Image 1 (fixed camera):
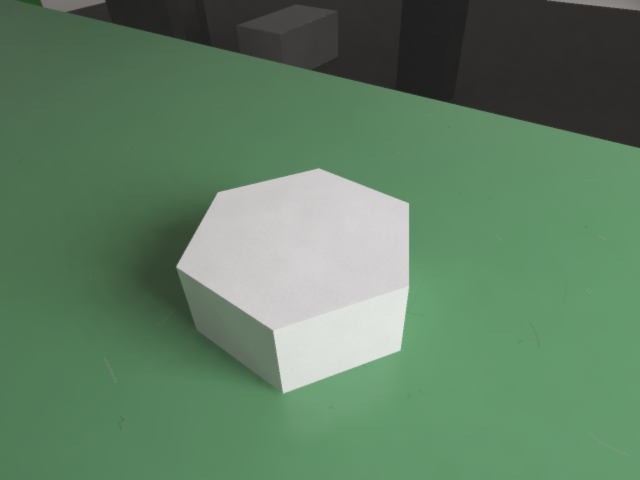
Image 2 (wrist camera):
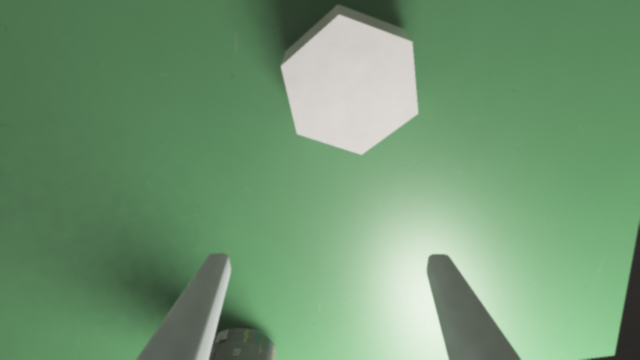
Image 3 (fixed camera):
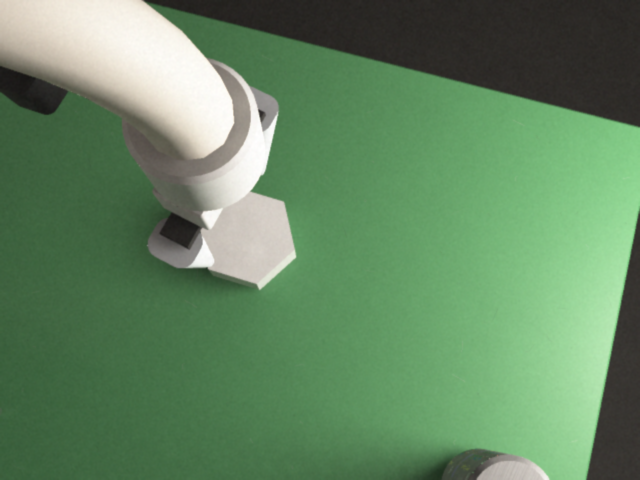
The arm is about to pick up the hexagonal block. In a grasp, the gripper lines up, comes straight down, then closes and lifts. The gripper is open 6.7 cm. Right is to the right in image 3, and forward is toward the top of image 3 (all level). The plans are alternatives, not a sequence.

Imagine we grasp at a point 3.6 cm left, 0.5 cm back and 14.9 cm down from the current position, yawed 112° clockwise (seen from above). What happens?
It slips out as the fingers close.

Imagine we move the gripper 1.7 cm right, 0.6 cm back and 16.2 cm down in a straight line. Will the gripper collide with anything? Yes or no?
Yes

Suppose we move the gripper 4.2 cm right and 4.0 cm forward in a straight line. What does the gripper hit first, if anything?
Nothing

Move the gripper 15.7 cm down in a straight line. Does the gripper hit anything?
Yes

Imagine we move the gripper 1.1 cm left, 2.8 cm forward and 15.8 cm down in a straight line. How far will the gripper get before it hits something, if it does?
About 14.5 cm
